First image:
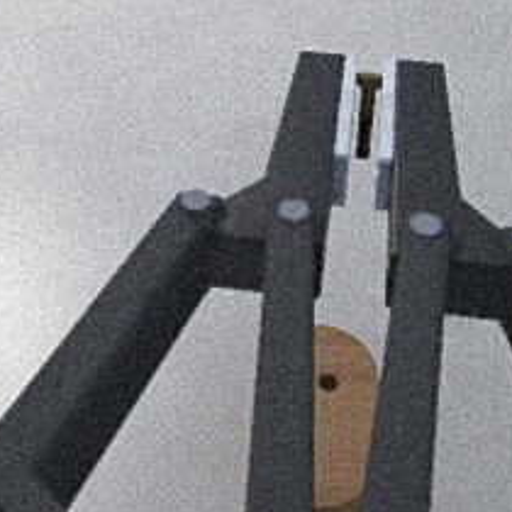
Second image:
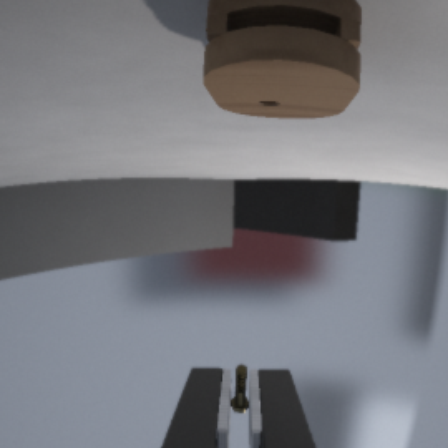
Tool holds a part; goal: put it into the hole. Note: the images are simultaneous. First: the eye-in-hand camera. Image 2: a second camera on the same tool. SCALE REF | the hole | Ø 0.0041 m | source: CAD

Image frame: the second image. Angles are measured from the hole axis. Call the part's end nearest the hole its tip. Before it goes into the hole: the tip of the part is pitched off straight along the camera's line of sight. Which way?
Toward the lens
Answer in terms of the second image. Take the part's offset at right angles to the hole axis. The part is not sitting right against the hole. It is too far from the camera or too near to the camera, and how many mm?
Too far from the camera, by 3 mm.
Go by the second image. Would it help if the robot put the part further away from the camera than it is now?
No
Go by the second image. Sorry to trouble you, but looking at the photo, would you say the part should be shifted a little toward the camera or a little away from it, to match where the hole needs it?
toward
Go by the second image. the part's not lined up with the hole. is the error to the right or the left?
to the left
